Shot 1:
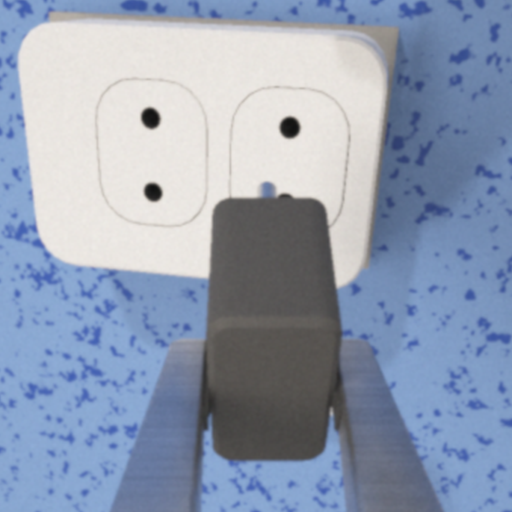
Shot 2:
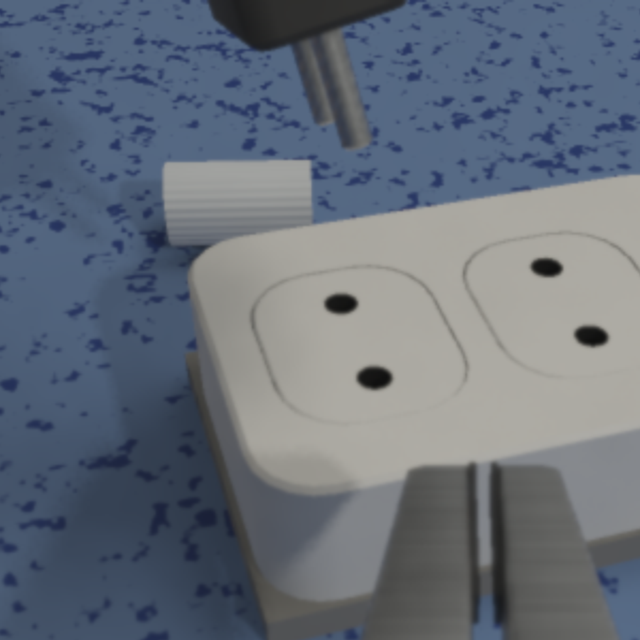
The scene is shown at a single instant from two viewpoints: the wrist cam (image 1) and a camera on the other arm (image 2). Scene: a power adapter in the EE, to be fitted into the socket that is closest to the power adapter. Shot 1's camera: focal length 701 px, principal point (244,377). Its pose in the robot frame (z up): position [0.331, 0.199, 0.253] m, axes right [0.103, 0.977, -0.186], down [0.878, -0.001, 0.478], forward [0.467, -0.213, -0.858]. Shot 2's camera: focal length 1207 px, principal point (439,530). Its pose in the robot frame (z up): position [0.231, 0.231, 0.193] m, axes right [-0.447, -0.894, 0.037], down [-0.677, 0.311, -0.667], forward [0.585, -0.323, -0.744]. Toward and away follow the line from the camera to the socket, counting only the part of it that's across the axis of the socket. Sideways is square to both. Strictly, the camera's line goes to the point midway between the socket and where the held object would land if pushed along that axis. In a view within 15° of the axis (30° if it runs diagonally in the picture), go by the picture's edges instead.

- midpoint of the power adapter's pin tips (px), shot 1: (265,225)
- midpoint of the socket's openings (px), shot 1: (287,166)
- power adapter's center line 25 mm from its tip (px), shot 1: (268,303)
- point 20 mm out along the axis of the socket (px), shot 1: (276,185)
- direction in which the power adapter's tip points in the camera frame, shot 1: [0.00, -0.75, 0.66]
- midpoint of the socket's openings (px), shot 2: (357,339)
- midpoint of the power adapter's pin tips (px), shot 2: (343,133)
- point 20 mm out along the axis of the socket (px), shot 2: (355,231)
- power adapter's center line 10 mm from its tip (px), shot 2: (321,60)
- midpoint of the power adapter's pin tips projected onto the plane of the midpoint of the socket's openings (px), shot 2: (347,316)
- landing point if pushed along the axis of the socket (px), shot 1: (285,189)
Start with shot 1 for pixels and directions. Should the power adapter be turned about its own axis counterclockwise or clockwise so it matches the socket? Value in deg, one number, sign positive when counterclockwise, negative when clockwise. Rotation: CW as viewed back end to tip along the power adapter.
0
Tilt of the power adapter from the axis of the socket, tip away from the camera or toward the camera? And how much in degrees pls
13° toward
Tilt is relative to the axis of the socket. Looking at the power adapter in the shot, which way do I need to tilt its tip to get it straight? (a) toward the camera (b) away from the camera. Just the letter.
b
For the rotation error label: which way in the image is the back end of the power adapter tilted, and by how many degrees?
Right, 18°
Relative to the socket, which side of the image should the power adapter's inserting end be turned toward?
Right
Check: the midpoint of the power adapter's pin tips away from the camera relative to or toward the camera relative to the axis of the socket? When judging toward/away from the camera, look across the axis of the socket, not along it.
away
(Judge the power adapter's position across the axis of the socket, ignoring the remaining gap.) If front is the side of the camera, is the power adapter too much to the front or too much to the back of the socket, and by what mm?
Too much to the back, 5.3 mm.
